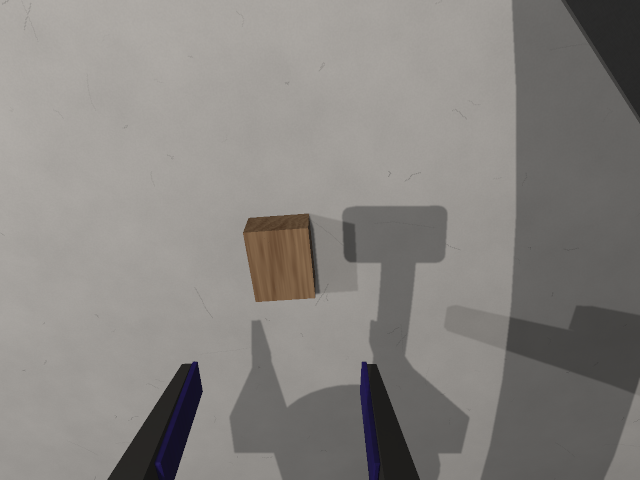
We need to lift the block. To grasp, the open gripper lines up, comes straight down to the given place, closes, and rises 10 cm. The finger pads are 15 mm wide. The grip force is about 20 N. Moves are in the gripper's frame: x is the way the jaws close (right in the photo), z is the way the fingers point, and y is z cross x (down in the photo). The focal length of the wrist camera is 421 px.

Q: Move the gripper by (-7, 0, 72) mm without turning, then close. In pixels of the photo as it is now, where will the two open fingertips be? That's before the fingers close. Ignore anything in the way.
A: (223, 269) and (335, 270)

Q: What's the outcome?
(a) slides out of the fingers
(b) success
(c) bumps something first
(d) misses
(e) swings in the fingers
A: b

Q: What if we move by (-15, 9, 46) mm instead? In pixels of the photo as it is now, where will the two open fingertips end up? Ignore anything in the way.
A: (196, 316) and (318, 316)

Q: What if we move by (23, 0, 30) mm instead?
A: (273, 323) and (408, 323)

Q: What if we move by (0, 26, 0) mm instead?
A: (209, 426) and (357, 427)

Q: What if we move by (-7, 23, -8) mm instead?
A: (183, 438) and (340, 438)

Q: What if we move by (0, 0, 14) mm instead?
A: (209, 349) and (357, 349)

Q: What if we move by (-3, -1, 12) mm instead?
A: (201, 350) and (350, 350)

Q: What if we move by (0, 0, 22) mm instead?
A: (214, 334) and (355, 335)
